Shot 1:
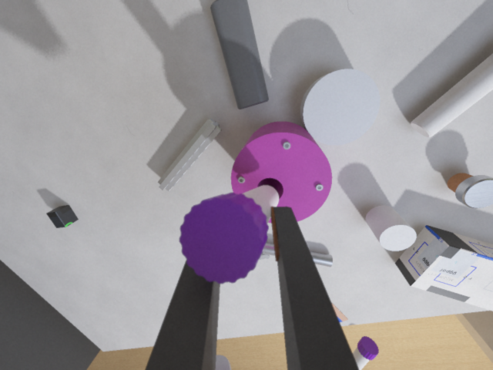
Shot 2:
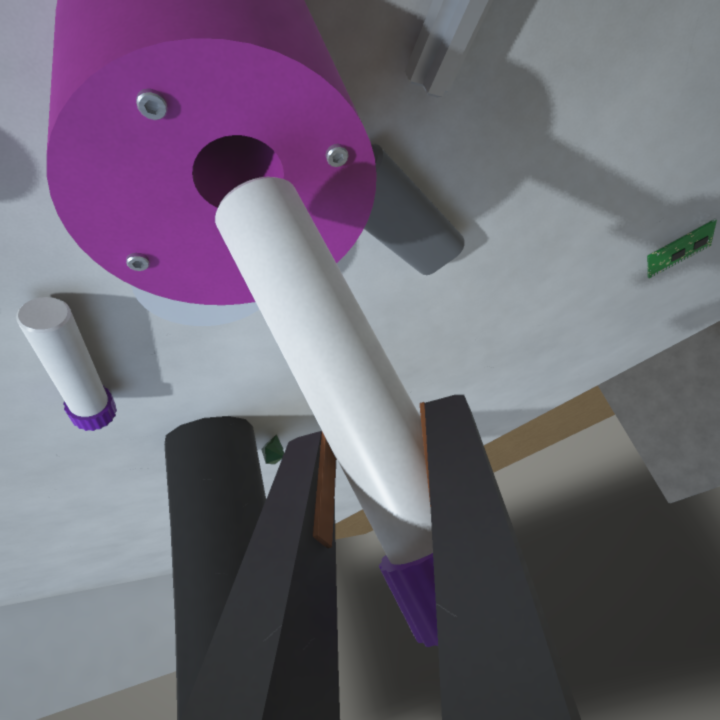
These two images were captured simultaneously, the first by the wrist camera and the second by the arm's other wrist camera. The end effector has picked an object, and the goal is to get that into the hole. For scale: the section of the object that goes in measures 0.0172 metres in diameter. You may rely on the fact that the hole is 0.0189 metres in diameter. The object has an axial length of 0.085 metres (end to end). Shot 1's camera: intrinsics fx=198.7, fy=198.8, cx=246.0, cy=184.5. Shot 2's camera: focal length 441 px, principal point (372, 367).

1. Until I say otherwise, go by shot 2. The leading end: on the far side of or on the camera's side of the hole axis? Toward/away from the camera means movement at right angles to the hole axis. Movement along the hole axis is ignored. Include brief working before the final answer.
Shot 2: leading end at (254, 204), hole at (239, 177)
Shot 1: leading end at (265, 198), hole at (269, 190)
Let g be the gap along the axis, d the offset away from shot 2's camera, and s the offset to the right in shot 2
s ≈ 1.7 mm
In shot 2 it looks 5.3 mm out along the axis: 0.6 g + 0.8 d - 0.01 s = 5.3
In shot 1 it looks 5.5 mm out along the axis: 0.44 g - 0.84 d - 0.32 s = 5.5
Solving: g = 10.9 mm, d = -1.5 mm
So: Camera's side
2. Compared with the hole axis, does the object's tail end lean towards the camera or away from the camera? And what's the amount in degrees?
Away, 17 degrees
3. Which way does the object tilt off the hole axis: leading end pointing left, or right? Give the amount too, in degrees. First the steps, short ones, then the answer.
Leading end at (254, 204)
50 mm back along its center line: (373, 426)
If it were straight, that would be at (312, 432)
The difference has a component of 67.0 px right
At about 5.98 px/mm, that's 67.0 / 5.98 = 11.2 mm
Its tail end leans asin(11.2 / 50) = 13° that way, so its leading end points left
So: Left, 13 degrees
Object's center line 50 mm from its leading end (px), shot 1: (249, 213)
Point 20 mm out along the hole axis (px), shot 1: (268, 204)
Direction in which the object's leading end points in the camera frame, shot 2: [-0.47, -0.87, 0.13]
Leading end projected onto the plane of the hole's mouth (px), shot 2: (246, 169)
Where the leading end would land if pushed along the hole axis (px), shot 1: (266, 190)
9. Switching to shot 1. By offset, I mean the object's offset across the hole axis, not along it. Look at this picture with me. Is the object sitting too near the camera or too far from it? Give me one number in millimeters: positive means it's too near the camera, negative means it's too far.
-0.9 mm
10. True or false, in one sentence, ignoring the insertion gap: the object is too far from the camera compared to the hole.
True, it is too far from the camera.
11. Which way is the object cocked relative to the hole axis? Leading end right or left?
Right
